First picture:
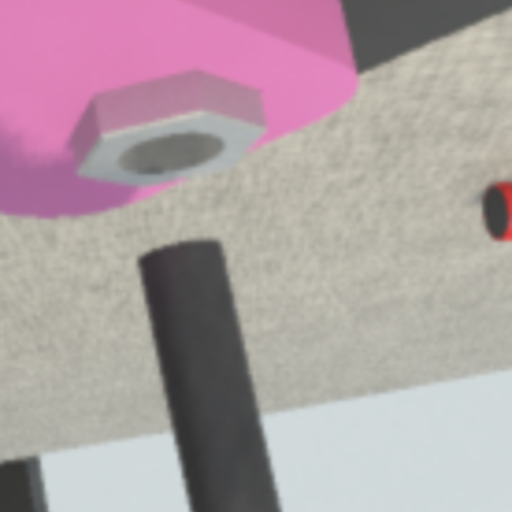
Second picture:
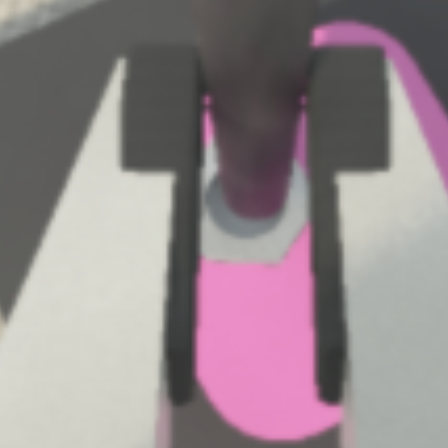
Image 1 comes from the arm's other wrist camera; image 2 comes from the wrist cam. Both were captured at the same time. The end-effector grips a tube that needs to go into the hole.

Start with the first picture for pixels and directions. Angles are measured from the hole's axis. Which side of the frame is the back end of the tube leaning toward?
Right

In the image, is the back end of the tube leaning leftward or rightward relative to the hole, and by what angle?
Rightward, 1.8°

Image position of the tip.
(179, 252)

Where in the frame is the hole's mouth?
(171, 154)

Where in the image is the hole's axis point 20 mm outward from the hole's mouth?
(201, 321)

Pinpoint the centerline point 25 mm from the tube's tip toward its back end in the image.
(226, 470)

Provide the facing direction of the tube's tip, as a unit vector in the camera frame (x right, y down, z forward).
[-0.22, -0.96, 0.14]

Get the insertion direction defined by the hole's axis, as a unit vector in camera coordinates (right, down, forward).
[-0.19, -0.97, 0.16]

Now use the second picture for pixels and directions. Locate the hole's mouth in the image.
(246, 199)

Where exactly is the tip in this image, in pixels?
(255, 188)

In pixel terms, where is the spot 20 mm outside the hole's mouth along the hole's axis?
(249, 182)

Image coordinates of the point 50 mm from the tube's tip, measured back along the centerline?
(255, 120)

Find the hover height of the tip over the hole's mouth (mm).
12 mm

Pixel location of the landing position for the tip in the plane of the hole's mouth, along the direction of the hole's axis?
(253, 198)

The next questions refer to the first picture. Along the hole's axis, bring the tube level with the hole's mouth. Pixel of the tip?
(163, 156)
